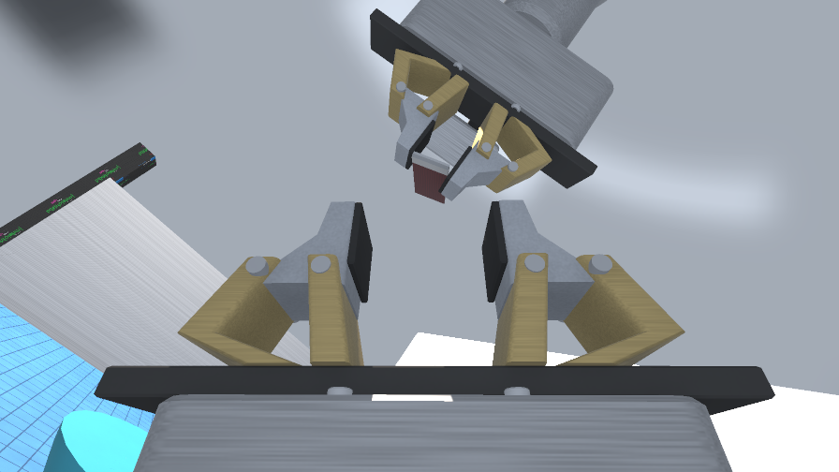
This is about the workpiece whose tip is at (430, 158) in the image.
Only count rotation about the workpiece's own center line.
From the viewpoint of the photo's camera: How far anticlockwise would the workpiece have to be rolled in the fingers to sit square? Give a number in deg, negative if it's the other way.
-11.5
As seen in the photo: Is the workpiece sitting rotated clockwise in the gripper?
No
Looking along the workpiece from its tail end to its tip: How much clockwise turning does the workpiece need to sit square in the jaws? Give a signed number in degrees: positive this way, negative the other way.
-11.5
